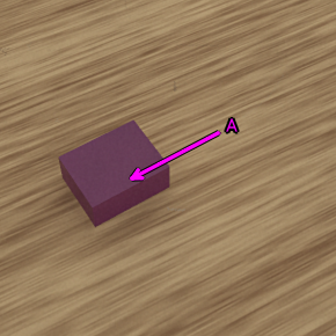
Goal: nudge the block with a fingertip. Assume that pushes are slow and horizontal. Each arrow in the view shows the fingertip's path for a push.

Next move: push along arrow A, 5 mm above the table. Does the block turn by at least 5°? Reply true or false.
true
